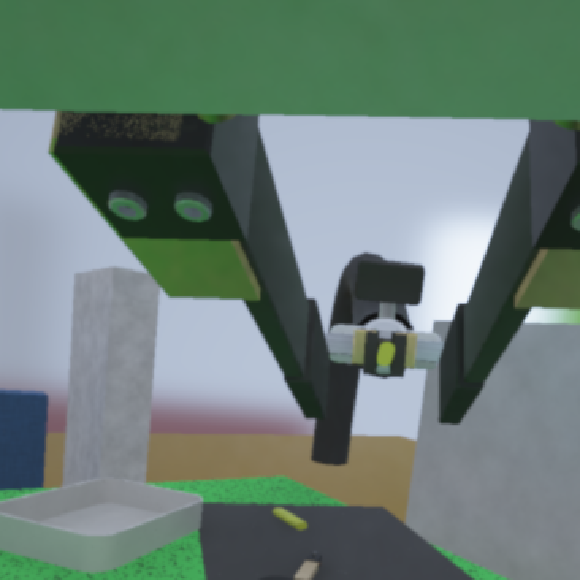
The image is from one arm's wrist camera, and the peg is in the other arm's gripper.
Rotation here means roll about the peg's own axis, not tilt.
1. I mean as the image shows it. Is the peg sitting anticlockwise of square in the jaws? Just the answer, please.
no
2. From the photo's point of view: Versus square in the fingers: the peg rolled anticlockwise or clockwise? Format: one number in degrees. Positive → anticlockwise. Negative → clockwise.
-12
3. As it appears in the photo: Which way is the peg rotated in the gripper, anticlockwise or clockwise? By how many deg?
clockwise, 12°
